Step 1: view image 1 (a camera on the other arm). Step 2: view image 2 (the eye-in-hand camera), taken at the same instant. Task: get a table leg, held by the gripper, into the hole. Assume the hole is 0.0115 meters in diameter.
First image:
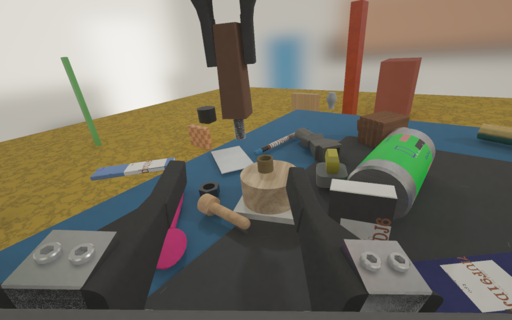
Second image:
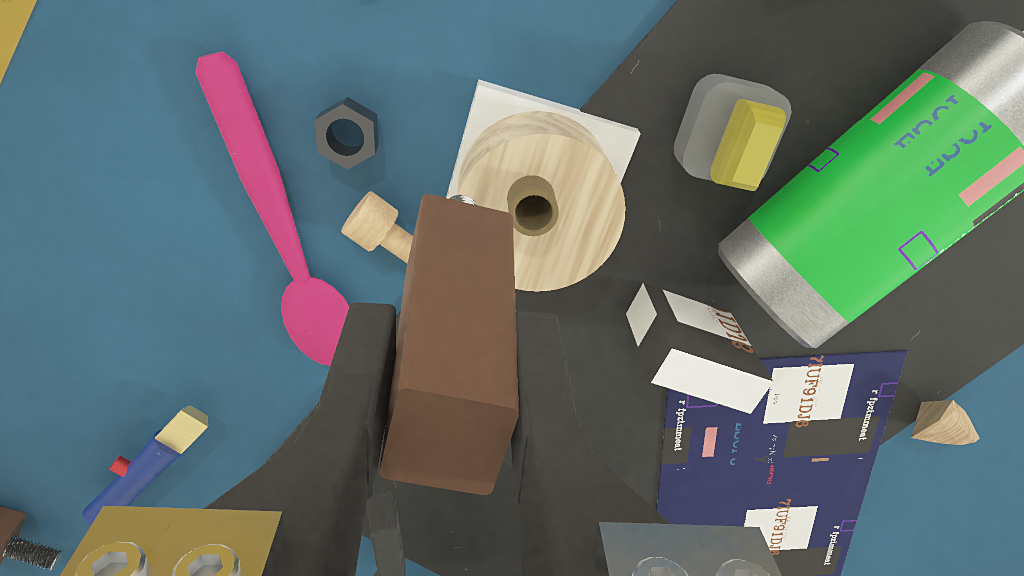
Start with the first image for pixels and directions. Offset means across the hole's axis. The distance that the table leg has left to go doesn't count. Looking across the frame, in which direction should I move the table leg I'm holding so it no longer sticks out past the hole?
To the right.
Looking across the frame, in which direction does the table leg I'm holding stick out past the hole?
To the left.
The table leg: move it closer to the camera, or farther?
Closer
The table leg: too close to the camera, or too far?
Too far
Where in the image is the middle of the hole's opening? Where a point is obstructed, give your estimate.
[264, 158]
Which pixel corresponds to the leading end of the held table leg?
[240, 138]
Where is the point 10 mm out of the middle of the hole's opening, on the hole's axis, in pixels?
[264, 148]
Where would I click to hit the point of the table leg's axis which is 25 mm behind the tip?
[237, 111]
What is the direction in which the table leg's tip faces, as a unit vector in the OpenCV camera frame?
[0.08, 0.90, 0.43]
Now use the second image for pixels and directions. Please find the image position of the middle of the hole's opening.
[533, 213]
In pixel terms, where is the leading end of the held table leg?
[460, 210]
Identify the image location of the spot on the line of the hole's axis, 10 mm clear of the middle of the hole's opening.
[536, 226]
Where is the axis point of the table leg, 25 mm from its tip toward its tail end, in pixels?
[458, 250]
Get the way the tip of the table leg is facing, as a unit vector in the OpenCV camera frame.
[-0.04, -0.49, 0.87]
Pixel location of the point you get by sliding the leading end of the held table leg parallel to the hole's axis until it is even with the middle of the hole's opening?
[461, 186]
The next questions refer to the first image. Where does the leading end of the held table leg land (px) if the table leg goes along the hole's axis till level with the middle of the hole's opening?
[242, 155]
